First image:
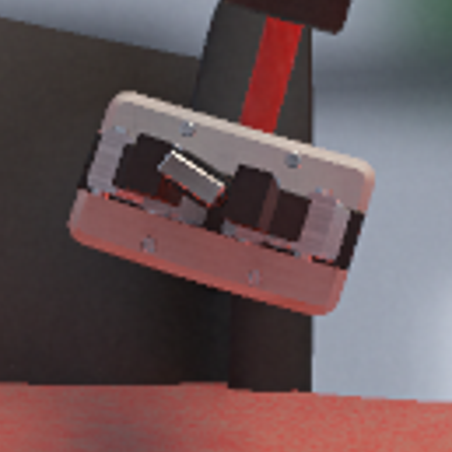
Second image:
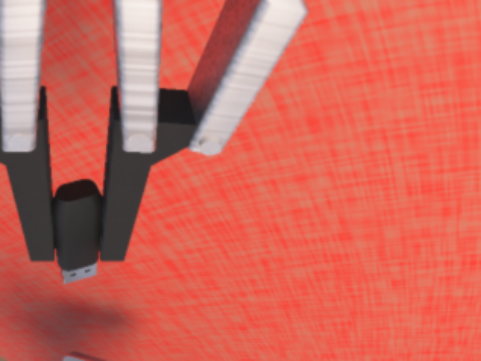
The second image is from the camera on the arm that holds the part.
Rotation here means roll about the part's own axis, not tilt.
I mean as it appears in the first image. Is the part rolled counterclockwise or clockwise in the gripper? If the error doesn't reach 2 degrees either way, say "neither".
Clockwise
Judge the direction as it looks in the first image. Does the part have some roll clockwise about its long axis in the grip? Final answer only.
Yes
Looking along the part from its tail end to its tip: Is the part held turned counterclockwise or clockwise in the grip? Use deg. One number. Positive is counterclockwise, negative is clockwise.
17
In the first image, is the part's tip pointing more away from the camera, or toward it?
Toward
